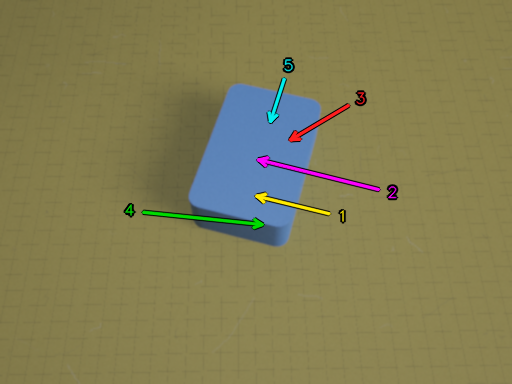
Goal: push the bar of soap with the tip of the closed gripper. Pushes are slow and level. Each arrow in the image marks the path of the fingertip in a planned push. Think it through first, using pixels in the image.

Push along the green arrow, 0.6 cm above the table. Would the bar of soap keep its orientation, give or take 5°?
Center of mass: (257, 162)
Path: (143, 212) to (262, 224)
Looking along the push, its line passes 3.4 cm right of the center of mass.
Pushing on the right turns it counterclockwise.
Answer: No.
